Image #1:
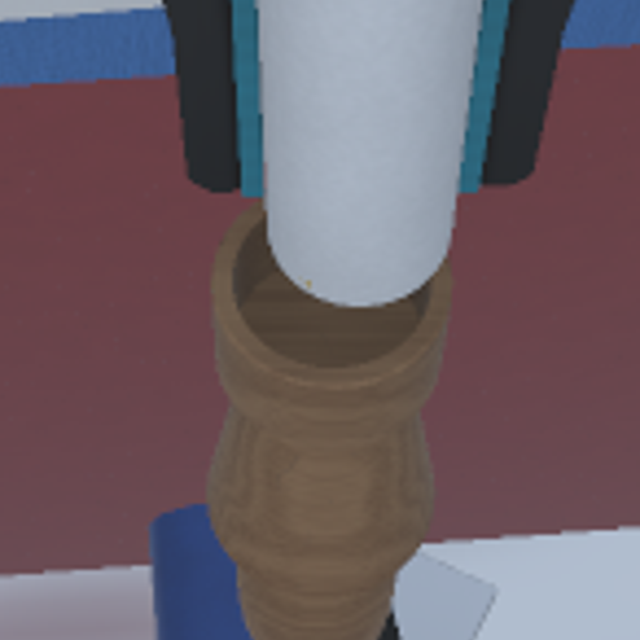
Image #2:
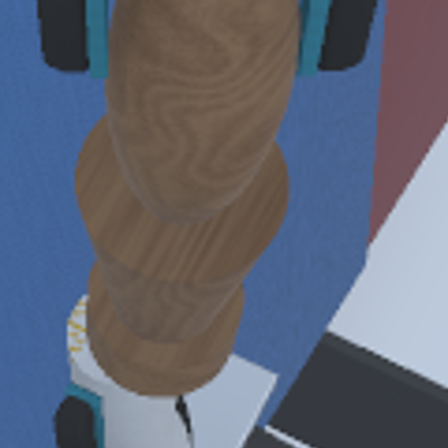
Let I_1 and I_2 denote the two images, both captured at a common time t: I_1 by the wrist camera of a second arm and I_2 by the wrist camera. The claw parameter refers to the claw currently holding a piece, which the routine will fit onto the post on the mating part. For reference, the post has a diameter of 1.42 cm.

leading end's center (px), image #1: (332, 279)
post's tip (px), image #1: (359, 223)
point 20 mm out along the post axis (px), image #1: (354, 346)
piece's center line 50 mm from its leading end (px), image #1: (317, 546)
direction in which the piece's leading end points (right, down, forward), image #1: [0.01, -0.33, -0.94]
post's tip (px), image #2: (123, 333)
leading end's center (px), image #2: (160, 328)
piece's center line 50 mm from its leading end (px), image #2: (192, 117)
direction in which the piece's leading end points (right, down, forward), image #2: [-0.05, 0.28, 0.96]
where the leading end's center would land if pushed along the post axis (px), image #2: (160, 332)
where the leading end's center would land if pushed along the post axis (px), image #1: (332, 271)

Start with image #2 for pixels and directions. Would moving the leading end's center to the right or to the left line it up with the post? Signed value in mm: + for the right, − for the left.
-5

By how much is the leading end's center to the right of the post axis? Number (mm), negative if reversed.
+5

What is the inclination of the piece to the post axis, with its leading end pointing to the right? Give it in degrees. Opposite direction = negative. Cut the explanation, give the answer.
-3

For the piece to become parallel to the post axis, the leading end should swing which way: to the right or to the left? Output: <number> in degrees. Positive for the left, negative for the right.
-3
